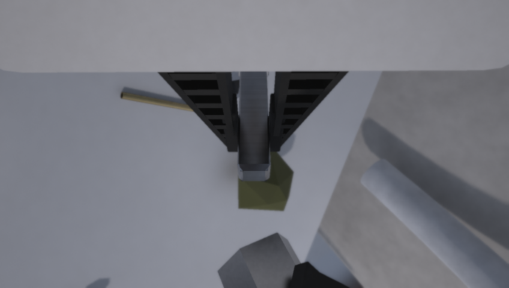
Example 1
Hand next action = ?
Tilt the held adapter's back end 26° to the left and 6° further from the camera, pivoting on its leading end. Twist it 10° anticlockwise, as seen from its back end. Move the held adapter 0.56 cm nearer to the camera. Then guide it straight on.
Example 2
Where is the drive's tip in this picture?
(254, 176)
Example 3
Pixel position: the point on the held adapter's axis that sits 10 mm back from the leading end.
(266, 280)
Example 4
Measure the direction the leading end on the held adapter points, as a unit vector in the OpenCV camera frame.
[-0.44, -0.71, 0.55]
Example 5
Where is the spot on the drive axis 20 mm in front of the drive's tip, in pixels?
(254, 226)
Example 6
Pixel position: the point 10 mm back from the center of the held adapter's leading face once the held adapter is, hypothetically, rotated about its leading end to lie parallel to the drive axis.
(254, 284)
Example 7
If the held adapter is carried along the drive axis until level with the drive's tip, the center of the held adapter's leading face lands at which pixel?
(253, 182)
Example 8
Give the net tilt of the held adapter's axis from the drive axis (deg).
26°
